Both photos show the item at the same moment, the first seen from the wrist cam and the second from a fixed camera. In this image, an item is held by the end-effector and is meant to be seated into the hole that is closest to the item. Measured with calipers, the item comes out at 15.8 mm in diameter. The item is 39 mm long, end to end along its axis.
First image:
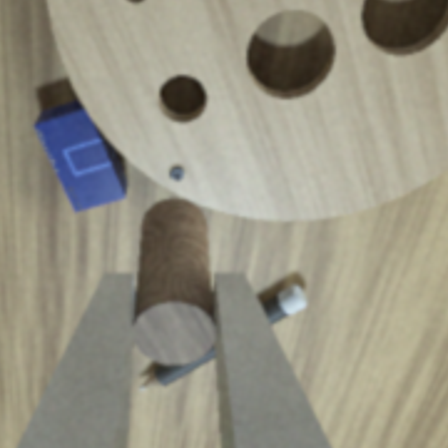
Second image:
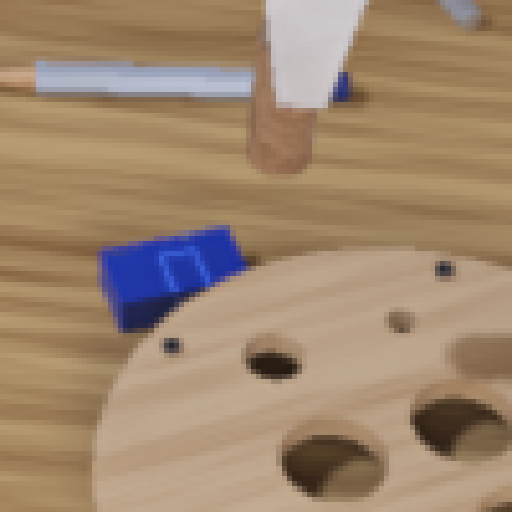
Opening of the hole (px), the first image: (182, 99)
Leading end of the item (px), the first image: (174, 227)
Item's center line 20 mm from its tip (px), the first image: (174, 276)
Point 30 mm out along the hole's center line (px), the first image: (179, 137)
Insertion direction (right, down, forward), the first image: [0.04, -0.58, 0.81]
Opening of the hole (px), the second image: (274, 356)
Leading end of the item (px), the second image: (278, 153)
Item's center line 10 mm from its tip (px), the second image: (281, 124)
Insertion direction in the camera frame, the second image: [-0.03, 0.69, 0.72]
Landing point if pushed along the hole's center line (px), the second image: (257, 356)
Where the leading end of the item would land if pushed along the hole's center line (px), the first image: (182, 112)
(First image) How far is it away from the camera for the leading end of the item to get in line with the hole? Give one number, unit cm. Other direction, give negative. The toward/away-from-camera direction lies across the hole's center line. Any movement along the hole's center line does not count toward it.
-0.43
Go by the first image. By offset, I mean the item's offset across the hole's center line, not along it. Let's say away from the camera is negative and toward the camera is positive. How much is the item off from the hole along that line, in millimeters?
-4.3 mm
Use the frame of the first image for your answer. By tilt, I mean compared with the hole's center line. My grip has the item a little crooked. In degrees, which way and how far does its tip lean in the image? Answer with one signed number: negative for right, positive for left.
2°
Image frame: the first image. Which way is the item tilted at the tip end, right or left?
Left
